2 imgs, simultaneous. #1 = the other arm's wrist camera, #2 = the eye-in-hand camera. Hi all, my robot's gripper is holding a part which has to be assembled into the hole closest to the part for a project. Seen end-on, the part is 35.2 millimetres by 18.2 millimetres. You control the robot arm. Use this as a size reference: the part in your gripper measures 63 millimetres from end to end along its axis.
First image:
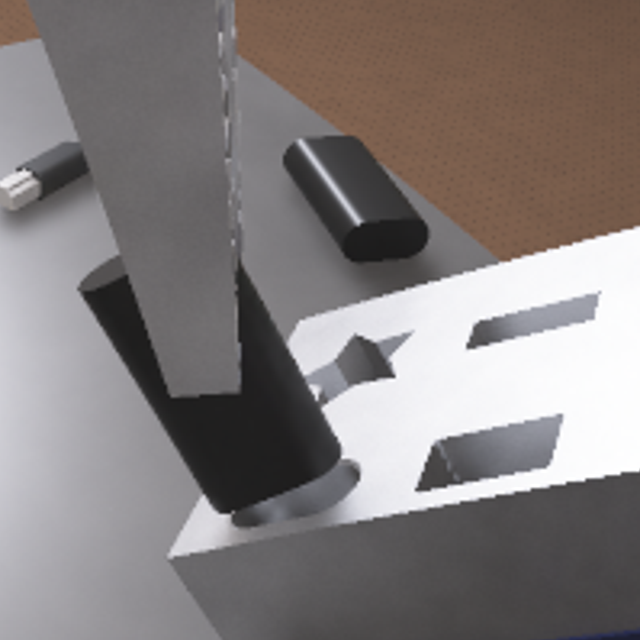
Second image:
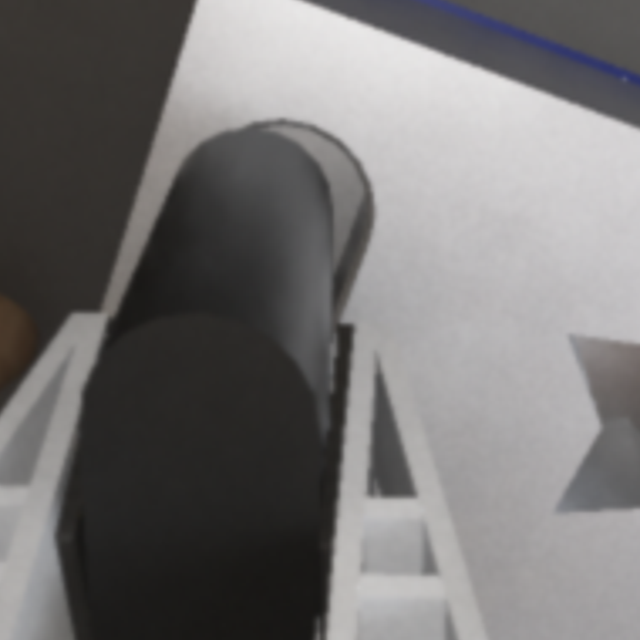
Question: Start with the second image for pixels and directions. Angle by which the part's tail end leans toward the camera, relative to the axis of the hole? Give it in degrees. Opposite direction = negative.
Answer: -0.7
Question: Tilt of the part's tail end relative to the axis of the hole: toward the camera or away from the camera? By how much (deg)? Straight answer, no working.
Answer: away, 0.7°
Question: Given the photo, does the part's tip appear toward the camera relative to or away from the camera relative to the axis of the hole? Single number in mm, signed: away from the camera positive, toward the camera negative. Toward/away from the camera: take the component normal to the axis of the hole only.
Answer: -1.1
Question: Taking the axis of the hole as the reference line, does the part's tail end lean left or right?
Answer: right
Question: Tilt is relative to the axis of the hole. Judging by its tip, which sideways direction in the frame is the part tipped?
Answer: Left
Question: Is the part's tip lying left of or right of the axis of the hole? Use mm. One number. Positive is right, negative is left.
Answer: -0.7
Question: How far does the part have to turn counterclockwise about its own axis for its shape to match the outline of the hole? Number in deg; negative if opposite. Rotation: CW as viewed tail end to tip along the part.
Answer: -18.8
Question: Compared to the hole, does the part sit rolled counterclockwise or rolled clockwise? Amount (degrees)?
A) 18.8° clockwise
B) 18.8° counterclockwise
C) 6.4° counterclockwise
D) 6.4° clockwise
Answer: B
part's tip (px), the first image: (276, 477)
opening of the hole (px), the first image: (292, 493)
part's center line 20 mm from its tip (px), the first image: (237, 409)
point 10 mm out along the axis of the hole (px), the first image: (273, 461)
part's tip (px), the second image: (252, 281)
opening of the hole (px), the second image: (260, 277)
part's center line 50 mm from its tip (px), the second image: (216, 458)
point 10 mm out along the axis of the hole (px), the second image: (252, 302)
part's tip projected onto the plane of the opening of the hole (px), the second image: (257, 267)
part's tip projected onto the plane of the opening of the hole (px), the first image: (288, 496)
